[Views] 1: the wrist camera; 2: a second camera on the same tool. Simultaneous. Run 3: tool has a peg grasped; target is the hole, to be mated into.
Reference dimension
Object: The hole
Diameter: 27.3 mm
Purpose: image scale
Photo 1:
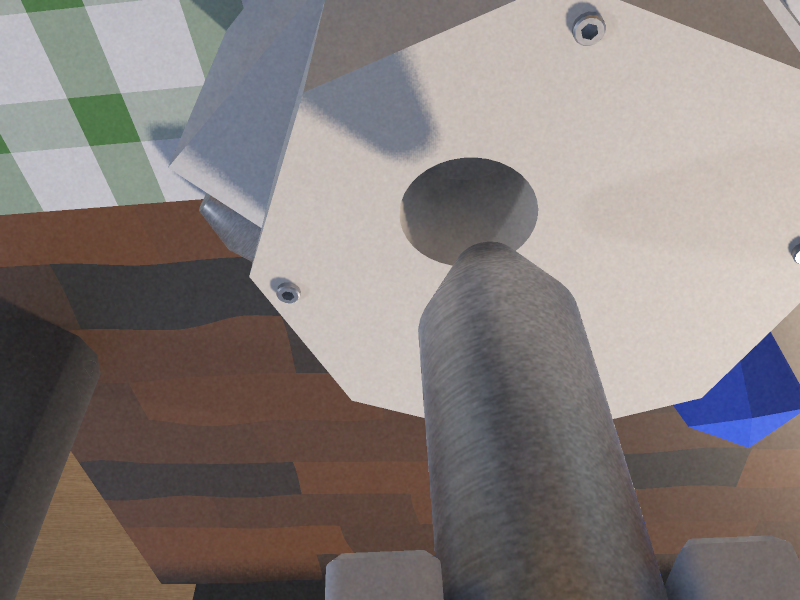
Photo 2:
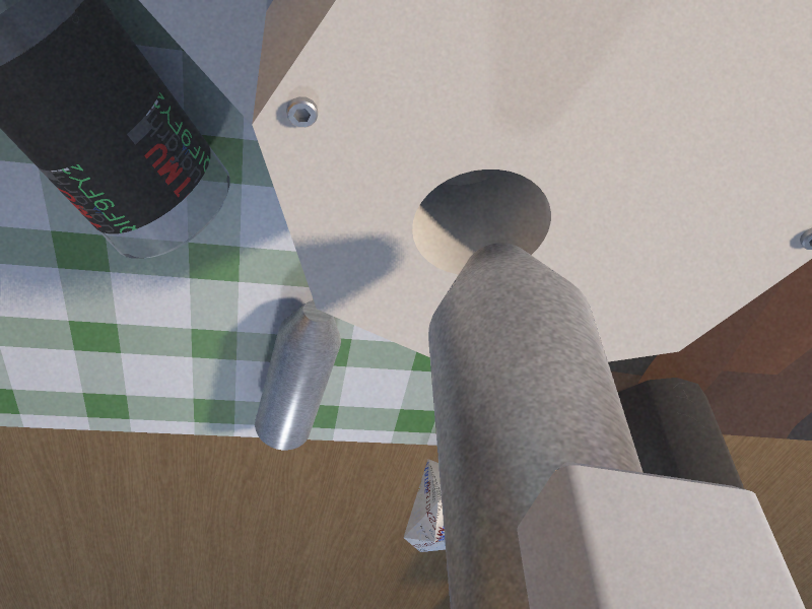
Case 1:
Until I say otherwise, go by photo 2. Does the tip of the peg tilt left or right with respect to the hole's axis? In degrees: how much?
1 degree right

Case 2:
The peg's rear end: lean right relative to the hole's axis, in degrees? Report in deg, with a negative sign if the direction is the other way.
-1

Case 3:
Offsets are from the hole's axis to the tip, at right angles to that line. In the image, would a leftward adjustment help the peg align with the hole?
Yes

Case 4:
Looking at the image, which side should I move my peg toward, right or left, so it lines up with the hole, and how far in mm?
Left, 1.3 mm

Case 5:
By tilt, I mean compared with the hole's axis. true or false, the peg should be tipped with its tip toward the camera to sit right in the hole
true

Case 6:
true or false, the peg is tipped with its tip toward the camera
false

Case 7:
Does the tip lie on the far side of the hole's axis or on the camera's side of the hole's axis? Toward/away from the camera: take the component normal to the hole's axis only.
camera's side

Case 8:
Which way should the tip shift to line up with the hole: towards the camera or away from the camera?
away
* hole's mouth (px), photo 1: x=468, y=215
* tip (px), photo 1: x=487, y=267
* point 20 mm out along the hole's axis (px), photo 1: x=471, y=285
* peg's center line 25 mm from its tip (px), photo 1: x=505, y=367
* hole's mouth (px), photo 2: x=481, y=225
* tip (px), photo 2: x=498, y=269
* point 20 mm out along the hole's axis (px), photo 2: x=496, y=299
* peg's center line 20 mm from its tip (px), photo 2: x=513, y=348
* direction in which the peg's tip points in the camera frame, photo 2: [-0.04, -0.67, 0.74]
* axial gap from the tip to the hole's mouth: 15.4 mm
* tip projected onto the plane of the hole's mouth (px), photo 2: x=486, y=214
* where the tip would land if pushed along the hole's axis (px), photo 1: x=483, y=215
